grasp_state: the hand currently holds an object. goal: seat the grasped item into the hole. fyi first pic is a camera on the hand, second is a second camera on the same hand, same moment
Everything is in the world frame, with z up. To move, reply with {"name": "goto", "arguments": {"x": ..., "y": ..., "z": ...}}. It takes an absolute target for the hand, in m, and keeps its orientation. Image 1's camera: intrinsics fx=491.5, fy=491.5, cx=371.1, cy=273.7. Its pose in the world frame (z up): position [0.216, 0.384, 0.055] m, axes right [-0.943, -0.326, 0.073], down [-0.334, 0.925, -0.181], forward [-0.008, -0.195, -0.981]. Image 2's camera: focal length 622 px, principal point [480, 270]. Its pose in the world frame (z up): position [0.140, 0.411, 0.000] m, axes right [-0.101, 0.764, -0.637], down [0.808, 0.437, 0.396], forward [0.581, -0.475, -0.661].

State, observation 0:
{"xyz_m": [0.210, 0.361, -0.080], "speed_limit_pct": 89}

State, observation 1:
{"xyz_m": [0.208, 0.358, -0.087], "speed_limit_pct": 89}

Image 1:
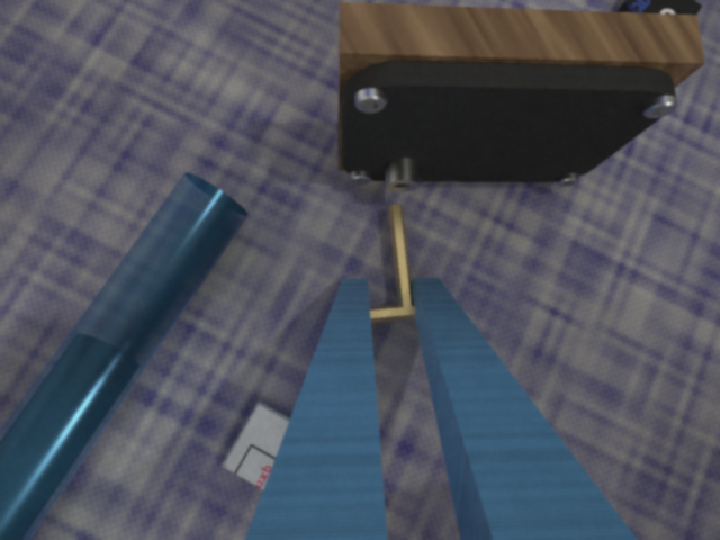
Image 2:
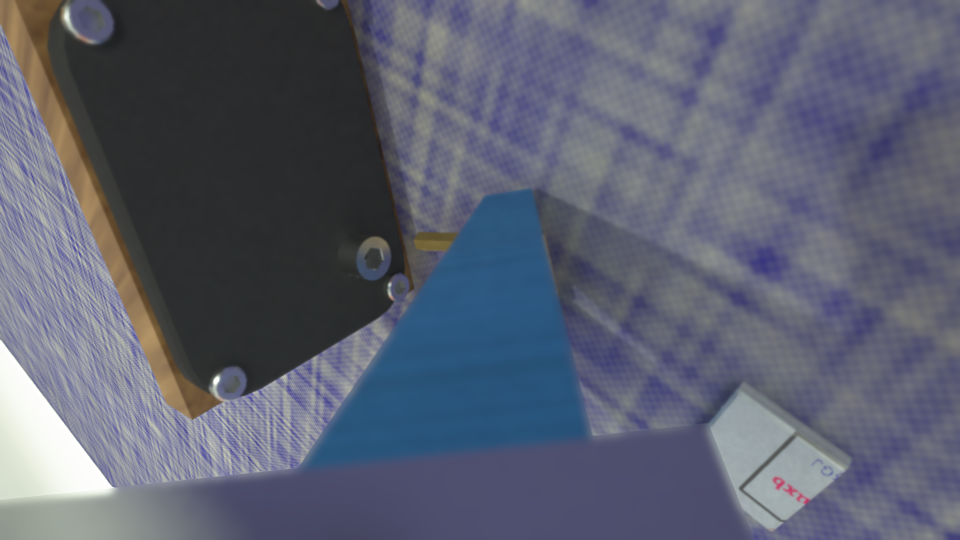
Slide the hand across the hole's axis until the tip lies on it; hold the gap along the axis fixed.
{"name": "goto", "arguments": {"x": 0.207, "y": 0.358, "z": -0.075}}
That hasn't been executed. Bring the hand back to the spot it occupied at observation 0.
{"name": "goto", "arguments": {"x": 0.210, "y": 0.361, "z": -0.080}}
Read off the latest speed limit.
89%
